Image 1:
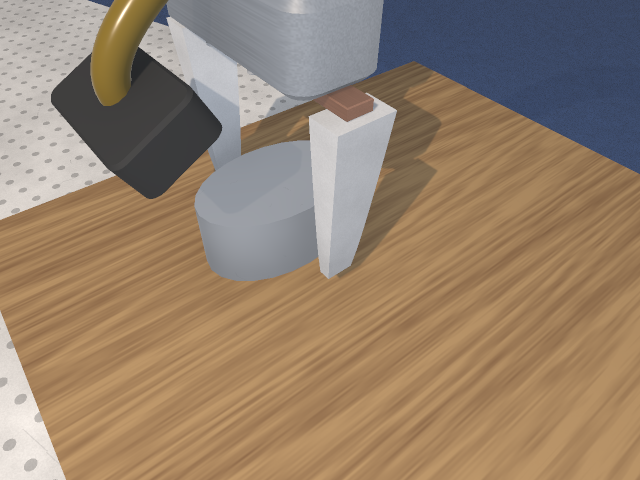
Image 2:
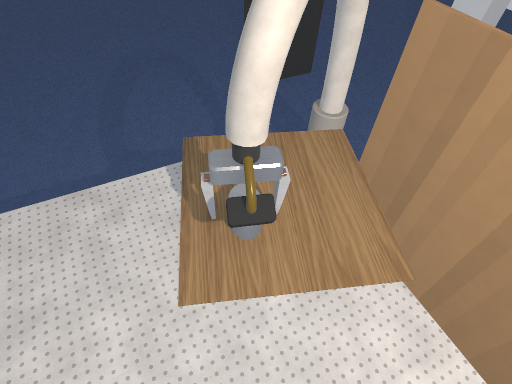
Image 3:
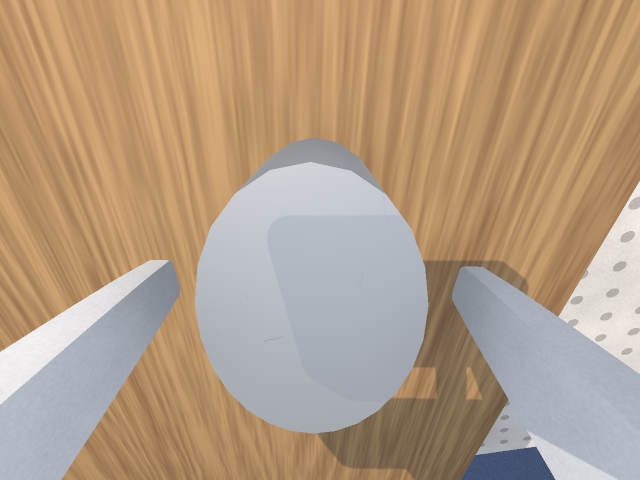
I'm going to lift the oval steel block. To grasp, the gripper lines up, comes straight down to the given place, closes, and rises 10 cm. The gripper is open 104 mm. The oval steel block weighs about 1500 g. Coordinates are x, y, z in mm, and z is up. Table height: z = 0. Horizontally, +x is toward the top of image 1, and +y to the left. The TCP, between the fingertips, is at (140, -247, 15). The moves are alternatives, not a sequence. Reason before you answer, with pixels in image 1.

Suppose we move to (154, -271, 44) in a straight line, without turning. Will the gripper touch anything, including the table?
Path of the gripper's tip: (276, 215) to (316, 161)
Height above the table: 15 mm to 44 mm
Nothing is in the way.
Answer: No

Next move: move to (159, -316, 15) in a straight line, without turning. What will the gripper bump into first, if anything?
Path of the gripper's tip: (276, 215) to (388, 195)
Height above the table: 15 mm to 15 mm
Nothing is in the way.
Answer: Nothing

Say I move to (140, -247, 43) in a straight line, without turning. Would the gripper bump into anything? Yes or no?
Path of the gripper's tip: (276, 215) to (273, 178)
Height above the table: 15 mm to 43 mm
Nothing is in the way.
Answer: No

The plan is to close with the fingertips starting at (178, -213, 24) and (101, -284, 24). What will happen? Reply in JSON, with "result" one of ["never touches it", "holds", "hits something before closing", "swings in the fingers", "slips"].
Open fingertips: (227, 164) and (341, 251)
Their height above the table: 24 mm
Way in: clear.
The fingers overlap it by 19 mm from their tips.
Width at the pads: 61 mm
Once gripped, the pads press on it head-on.
Weight: about 1500 g
Center of mass: (277, 207), 1 mm horizontally from the middle of where it's gripped
The pads can hold that.
Answer: {"result": "holds"}

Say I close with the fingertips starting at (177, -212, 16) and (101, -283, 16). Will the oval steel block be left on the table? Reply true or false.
Open fingertips: (227, 174) and (338, 262)
Their height above the table: 16 mm
Way in: clear.
The fingers overlap it by 27 mm from their tips.
Width at the pads: 61 mm
Once gripped, the pads press on it head-on.
Weight: about 1500 g
Center of mass: (277, 207), 1 mm horizontally from the middle of where it's gripped
The pads can hold that.
Answer: false

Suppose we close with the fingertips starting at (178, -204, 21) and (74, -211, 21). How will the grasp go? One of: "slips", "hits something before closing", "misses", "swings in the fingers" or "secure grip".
Open fingertips: (213, 167) and (194, 294)
Their height above the table: 21 mm
Way in: clear.
The fingers overlap it by 21 mm from their tips.
They meet a corner or a slope.
That's too steep for friction to hold.
Answer: slips
